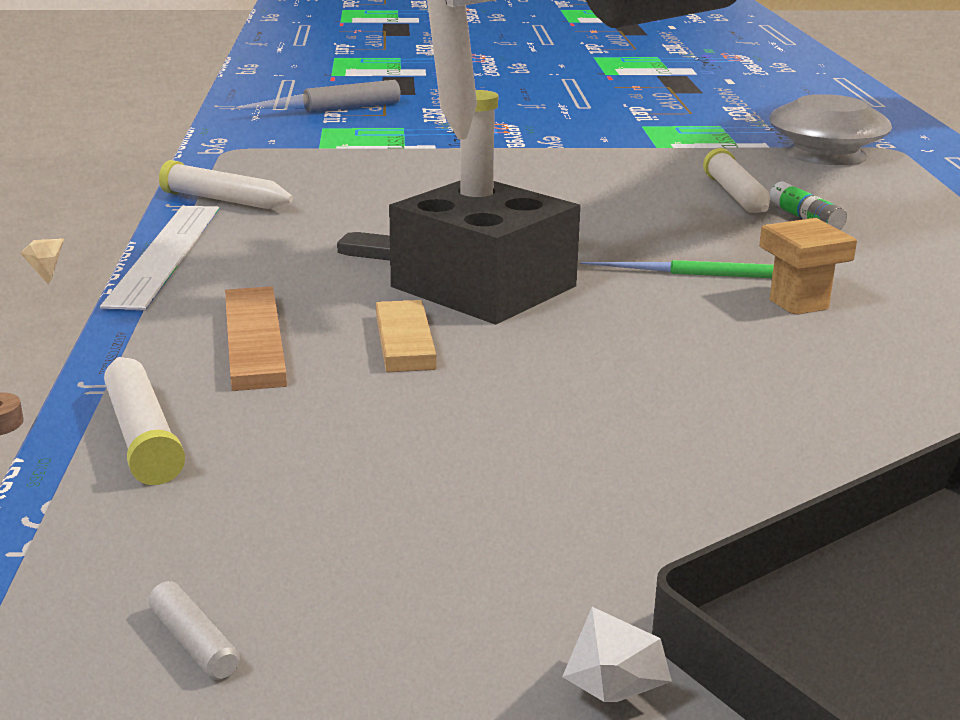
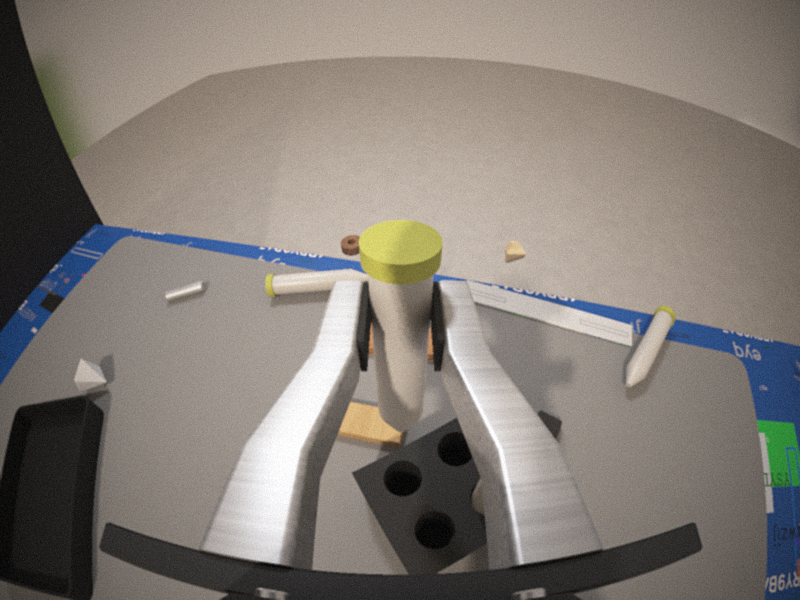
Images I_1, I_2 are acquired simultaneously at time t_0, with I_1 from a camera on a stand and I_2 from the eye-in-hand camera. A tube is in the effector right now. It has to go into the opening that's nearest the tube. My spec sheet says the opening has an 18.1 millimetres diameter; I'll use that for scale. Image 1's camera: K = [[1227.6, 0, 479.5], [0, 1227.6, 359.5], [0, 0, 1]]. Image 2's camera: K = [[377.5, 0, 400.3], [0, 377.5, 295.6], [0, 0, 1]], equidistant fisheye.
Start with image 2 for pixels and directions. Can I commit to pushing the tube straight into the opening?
No. Tilt the tube's back end 4 degrees left and 6 degrees to the near side, pivoting on its tip. Shift the tube 2 mm left and 10 mm to the near side. Then slide it straight in.
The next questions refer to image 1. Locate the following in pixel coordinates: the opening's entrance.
[483, 219]
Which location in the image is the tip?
[462, 138]
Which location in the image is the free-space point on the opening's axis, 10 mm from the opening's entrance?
[483, 198]
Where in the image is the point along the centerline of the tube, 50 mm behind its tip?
[448, 22]
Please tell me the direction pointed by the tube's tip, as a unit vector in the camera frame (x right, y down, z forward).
[0.11, 0.90, 0.43]
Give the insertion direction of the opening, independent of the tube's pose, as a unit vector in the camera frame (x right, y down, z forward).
[-0.01, 0.90, 0.44]
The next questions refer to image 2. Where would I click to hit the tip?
[400, 428]
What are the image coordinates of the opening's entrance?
[402, 478]
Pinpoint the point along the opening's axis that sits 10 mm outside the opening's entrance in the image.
[401, 472]
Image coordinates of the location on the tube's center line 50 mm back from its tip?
[400, 342]
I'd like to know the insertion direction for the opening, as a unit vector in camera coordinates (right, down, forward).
[0.05, 0.68, 0.73]
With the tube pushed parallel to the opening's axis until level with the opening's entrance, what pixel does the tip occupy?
[405, 458]
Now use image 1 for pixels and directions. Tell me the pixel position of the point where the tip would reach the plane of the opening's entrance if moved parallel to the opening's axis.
[462, 221]
